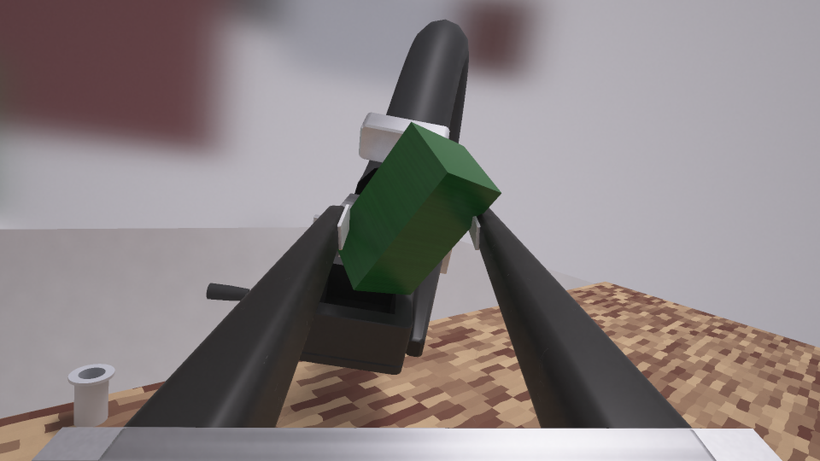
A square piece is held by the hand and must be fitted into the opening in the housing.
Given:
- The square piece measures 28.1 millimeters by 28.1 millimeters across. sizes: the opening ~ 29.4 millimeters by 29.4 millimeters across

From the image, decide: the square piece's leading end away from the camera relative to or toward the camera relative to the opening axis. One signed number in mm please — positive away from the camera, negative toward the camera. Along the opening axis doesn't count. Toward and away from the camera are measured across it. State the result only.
2.2
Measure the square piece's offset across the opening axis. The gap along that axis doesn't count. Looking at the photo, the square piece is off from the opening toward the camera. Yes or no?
No
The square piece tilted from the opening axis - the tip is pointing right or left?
left
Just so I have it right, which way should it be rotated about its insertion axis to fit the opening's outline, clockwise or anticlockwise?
Clockwise
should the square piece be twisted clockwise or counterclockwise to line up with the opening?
clockwise
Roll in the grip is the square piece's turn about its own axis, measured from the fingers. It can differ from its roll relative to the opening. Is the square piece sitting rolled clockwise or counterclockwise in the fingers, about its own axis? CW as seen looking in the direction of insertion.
counterclockwise
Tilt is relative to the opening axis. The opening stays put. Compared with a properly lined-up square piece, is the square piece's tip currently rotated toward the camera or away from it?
The tip is rotated 7° away from the camera.
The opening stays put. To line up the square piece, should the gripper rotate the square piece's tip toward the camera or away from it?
Rotate the tip 7° toward the camera.
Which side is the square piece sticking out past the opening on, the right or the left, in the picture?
right
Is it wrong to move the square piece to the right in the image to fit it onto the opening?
Yes
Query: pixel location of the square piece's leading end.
(371, 265)
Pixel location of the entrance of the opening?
(360, 286)
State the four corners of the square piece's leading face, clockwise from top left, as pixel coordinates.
(331, 235), (385, 245), (410, 295), (353, 290)
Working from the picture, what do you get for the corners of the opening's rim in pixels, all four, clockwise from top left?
(330, 262), (397, 274), (394, 314), (317, 301)
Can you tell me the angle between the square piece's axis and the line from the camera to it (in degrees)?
57°
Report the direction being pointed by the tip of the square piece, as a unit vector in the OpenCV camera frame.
[-0.57, 0.70, 0.44]
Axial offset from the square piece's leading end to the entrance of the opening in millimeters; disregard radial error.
9.5 mm
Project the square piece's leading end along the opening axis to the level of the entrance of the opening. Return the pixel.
(367, 285)
